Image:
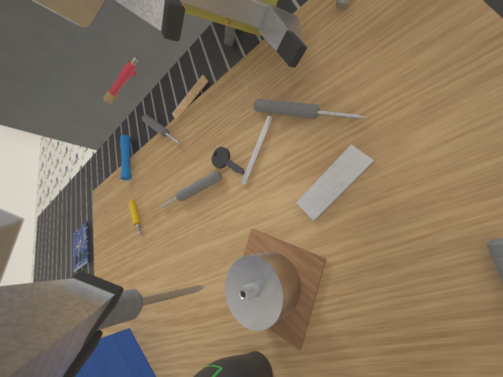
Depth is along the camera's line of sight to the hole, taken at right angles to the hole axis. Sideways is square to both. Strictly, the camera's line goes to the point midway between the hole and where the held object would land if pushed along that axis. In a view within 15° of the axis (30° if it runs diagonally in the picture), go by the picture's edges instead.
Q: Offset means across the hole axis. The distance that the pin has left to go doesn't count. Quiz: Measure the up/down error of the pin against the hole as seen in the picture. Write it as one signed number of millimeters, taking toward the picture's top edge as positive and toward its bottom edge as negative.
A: +9.3 mm

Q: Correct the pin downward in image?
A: Yes

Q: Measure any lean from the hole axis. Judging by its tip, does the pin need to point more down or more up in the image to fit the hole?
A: up

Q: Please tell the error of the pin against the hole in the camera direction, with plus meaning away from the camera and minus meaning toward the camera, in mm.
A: +1.0 mm
